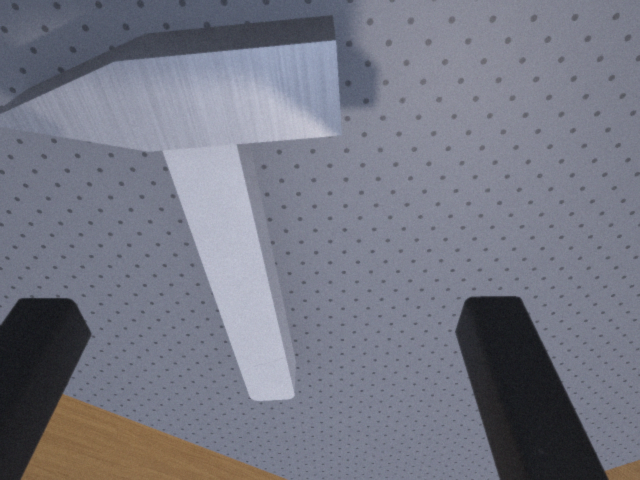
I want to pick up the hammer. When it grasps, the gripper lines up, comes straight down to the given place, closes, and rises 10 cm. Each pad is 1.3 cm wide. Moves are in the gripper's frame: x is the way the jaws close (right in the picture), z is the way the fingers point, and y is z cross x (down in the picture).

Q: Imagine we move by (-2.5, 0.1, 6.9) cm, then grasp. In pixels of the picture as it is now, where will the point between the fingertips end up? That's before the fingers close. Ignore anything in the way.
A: (213, 161)

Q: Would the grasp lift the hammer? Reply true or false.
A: true
